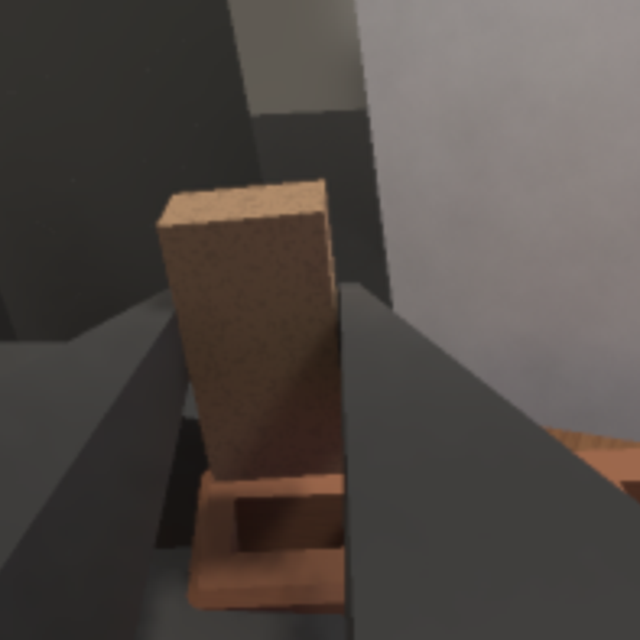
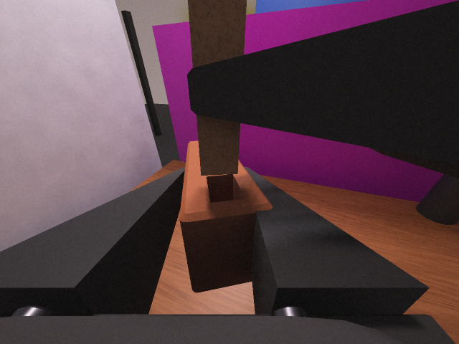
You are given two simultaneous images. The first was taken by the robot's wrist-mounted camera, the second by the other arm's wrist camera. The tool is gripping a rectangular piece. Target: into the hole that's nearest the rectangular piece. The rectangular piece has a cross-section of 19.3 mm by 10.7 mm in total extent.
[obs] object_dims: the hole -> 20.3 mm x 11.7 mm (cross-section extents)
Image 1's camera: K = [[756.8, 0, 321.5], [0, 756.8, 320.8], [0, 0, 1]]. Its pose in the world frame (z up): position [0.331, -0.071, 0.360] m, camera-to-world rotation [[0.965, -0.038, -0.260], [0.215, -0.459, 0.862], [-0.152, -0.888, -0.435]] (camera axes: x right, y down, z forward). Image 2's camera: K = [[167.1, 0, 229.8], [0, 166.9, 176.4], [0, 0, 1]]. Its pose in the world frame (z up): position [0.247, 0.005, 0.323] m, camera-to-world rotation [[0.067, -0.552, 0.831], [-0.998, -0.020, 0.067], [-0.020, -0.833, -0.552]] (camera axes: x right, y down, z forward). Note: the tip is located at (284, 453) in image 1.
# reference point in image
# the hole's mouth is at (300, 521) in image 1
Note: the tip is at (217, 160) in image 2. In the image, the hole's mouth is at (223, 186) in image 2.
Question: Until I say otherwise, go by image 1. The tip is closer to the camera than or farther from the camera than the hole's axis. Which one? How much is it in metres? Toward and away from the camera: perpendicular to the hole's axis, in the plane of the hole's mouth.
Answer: farther, 0.002 m
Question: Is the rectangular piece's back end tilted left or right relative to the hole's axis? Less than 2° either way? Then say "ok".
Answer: left
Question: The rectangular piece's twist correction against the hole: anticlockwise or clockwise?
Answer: The twist correction is anticlockwise.
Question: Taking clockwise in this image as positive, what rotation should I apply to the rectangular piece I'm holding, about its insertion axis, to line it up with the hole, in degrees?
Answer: -3°
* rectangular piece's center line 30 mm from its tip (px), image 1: (254, 266)
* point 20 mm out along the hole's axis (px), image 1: (296, 410)
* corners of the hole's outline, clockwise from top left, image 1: (234, 497), (363, 492), (372, 546), (229, 553)
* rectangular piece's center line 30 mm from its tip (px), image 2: (215, 51)
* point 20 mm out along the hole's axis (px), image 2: (221, 133)
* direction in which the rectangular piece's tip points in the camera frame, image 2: [-0.02, 0.86, 0.50]
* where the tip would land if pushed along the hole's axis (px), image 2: (218, 189)
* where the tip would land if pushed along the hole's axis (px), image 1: (286, 512)
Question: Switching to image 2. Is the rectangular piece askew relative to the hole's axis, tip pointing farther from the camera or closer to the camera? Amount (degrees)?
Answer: farther, 5°
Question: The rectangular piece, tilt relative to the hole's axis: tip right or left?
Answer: left
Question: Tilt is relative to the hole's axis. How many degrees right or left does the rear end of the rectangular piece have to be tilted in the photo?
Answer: 2° left.
